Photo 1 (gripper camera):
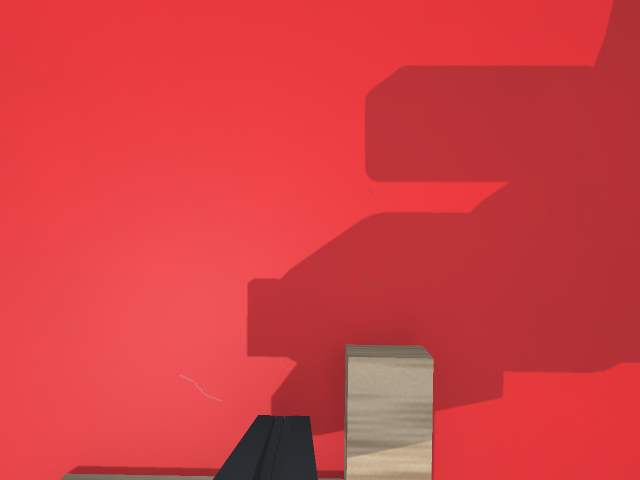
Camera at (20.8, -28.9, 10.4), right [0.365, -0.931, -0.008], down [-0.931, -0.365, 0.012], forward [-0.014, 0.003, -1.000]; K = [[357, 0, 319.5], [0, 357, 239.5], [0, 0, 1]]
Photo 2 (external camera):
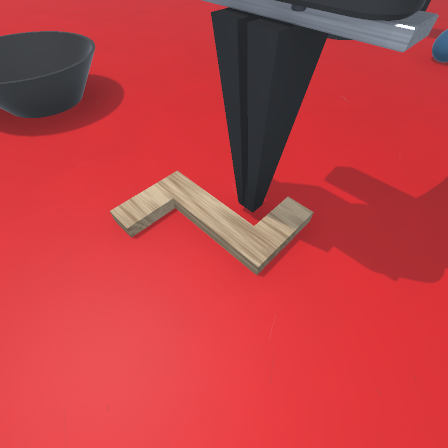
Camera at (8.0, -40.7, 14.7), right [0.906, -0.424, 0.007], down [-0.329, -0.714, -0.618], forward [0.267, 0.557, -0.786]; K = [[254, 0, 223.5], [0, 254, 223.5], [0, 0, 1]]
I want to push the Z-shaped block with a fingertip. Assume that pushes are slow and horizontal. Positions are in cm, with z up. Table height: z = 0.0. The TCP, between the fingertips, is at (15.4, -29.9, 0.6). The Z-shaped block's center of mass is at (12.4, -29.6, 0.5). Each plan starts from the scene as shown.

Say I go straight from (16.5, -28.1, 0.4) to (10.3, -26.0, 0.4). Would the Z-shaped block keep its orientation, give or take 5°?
No.

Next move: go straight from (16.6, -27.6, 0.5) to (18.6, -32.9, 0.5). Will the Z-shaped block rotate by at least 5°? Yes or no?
Yes

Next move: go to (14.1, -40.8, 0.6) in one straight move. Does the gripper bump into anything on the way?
Yes.

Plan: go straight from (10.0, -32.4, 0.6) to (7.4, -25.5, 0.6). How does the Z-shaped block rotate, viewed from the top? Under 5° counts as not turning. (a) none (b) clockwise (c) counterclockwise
b

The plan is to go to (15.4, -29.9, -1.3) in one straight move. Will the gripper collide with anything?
Yes.

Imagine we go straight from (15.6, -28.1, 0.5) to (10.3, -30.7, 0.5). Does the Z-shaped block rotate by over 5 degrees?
No

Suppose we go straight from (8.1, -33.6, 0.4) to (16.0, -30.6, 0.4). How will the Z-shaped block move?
It slides, and turns counterclockwise by about 35° (seen from above).

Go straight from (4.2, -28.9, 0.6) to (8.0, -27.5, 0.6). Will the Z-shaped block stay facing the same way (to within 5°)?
No.

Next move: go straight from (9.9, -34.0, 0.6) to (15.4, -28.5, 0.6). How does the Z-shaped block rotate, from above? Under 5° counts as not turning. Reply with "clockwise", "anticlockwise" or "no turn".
anticlockwise

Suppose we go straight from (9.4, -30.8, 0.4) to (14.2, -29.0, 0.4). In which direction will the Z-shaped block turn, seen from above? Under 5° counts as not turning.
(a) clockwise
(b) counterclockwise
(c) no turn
c

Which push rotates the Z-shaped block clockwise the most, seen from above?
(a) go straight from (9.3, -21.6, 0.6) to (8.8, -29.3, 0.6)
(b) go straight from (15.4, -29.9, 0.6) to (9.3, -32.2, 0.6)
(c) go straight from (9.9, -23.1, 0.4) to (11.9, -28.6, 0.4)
(b)

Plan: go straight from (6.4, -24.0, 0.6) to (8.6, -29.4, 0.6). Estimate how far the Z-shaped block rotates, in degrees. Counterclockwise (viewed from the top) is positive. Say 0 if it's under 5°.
17
